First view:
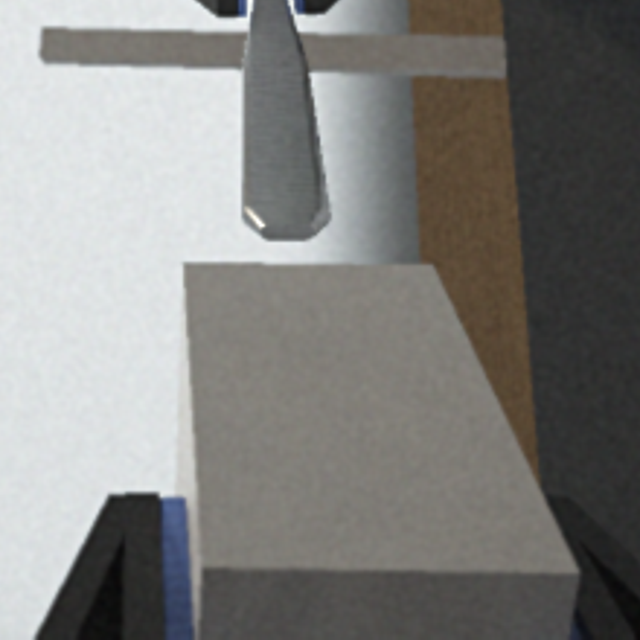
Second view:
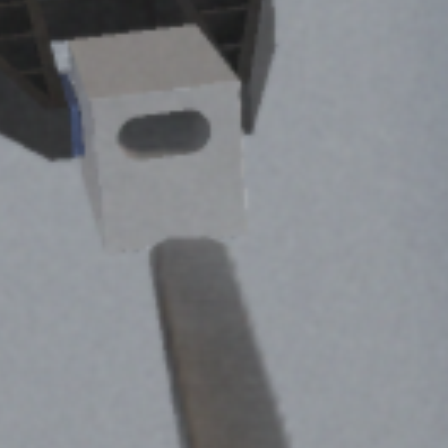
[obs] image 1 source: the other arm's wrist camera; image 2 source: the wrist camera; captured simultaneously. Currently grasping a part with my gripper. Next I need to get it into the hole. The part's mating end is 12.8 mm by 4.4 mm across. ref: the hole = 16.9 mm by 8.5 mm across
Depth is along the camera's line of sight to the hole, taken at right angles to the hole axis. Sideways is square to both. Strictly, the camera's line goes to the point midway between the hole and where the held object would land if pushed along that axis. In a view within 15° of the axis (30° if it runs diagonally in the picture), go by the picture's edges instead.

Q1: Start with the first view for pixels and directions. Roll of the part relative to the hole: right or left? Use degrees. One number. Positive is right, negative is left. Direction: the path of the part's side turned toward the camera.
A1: -6
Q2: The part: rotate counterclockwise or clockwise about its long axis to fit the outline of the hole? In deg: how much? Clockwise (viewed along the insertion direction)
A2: counterclockwise, 6 deg
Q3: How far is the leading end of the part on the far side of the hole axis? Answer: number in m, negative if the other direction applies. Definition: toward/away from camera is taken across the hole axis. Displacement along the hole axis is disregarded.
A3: 0.007
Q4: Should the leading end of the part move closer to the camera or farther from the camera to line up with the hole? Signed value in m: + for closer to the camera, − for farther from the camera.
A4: 0.007
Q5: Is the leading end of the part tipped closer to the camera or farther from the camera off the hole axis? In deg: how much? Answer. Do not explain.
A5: 0 deg
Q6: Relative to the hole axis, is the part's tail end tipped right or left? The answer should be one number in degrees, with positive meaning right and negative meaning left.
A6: 6
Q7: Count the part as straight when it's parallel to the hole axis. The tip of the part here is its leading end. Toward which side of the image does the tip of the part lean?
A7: Left
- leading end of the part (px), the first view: [287, 232]
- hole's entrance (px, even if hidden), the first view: [308, 329]
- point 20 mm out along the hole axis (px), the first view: [284, 227]
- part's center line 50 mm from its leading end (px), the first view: [276, 78]
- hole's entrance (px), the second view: [164, 135]
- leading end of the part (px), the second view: [188, 244]
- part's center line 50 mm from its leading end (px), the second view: [235, 438]
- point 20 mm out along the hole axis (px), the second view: [186, 179]
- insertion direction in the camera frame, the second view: [-0.11, -0.29, 0.95]
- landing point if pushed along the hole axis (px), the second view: [155, 170]
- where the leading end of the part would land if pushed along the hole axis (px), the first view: [324, 380]
